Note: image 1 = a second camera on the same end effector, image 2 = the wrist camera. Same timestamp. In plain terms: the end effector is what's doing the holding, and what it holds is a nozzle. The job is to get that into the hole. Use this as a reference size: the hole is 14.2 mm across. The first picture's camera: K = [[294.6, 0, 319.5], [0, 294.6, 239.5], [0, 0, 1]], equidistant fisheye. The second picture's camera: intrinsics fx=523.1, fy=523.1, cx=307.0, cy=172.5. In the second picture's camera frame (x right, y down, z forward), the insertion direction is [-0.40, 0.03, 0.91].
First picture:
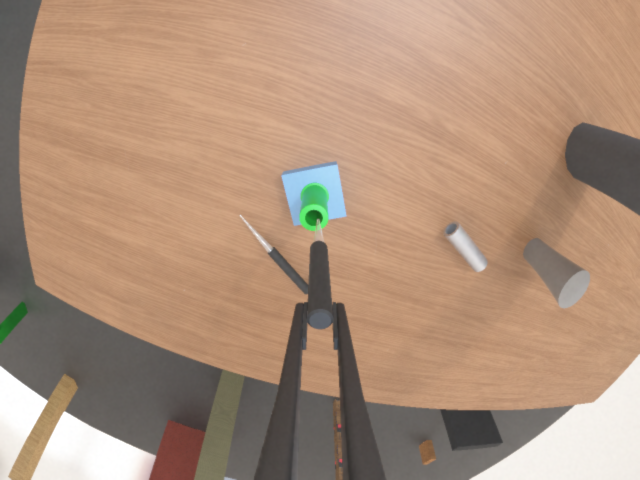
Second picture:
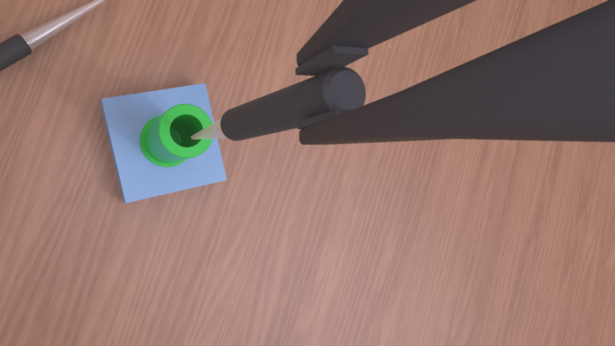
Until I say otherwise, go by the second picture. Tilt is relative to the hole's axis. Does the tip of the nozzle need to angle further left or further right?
Further right

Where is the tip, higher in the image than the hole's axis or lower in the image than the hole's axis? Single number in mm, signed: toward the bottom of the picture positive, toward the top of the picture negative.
3
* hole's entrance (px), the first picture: (313, 218)
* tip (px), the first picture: (318, 219)
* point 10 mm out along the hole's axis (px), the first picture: (313, 223)
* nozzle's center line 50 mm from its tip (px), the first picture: (318, 247)
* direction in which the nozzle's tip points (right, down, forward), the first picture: [-0.01, -0.40, 0.92]
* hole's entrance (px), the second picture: (186, 130)
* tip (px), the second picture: (193, 137)
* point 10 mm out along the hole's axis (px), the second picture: (191, 128)
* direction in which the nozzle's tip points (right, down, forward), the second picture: [-0.46, 0.02, 0.89]
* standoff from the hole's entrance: 7 mm
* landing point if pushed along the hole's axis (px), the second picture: (189, 138)
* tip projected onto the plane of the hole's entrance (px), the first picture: (318, 216)
